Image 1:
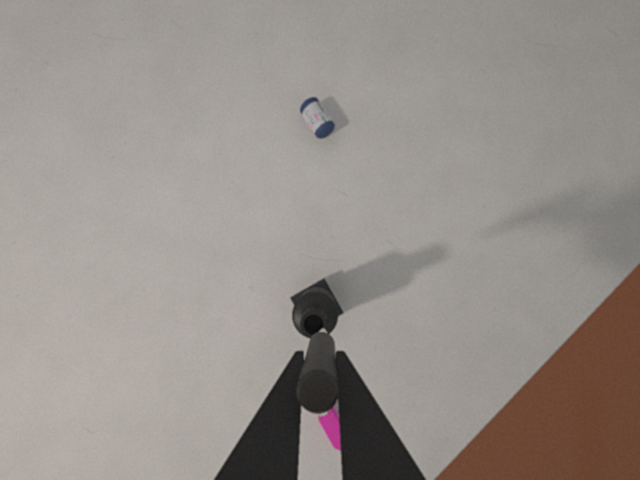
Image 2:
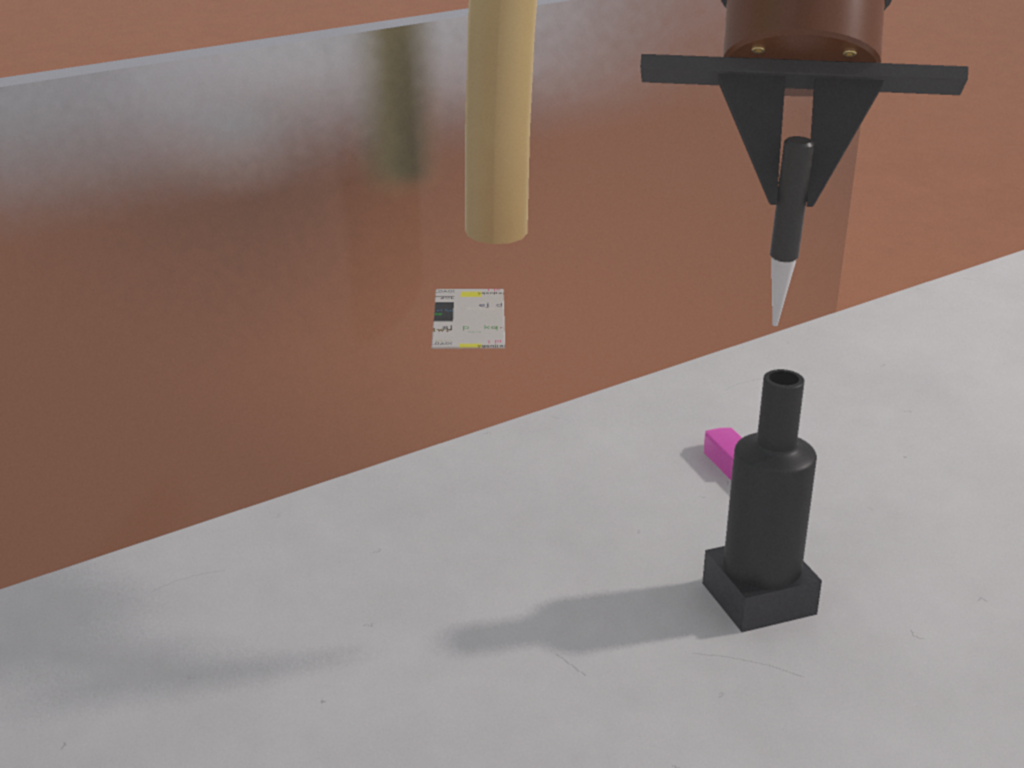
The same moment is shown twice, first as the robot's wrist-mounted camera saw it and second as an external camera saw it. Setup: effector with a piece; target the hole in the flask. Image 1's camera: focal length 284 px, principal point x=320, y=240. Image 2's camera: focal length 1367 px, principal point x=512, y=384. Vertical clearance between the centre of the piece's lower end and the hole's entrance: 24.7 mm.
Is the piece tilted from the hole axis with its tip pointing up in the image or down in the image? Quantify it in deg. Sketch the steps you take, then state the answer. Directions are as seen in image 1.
Tip at x=323, y=330
50 mm back along its center line: x=320, y=359
If it were straight, that would be at x=323, y=359
The difference has a component of 0.1 px down in the image
At about 2.89 px/mm, that's 0.1 / 2.89 = 0.0 mm
Its back end leans asin(0.0 / 50) = 0° that way
Answer: 0°

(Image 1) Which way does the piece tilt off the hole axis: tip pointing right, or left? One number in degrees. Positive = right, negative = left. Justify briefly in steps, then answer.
Tip at x=323, y=330
50 mm back along its center line: x=320, y=359
If it were straight, that would be at x=323, y=359
The difference has a component of 2.8 px left
At about 2.79 px/mm, that's 2.8 / 2.79 = 1.0 mm
Its back end leans asin(1.0 / 50) = 1° that way, so its tip points right
Answer: 1
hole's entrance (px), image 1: x=313, y=324
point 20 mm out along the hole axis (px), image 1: x=312, y=331
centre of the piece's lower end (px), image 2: x=775, y=325
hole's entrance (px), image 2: x=784, y=378
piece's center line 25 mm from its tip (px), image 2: x=782, y=268
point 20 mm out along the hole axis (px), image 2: x=789, y=334
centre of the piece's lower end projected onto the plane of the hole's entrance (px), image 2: x=769, y=378
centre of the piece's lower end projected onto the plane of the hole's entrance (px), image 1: x=323, y=321

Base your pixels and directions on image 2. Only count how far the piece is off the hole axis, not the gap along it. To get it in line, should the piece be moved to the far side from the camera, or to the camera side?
To the far side from the camera, 2.0 mm.
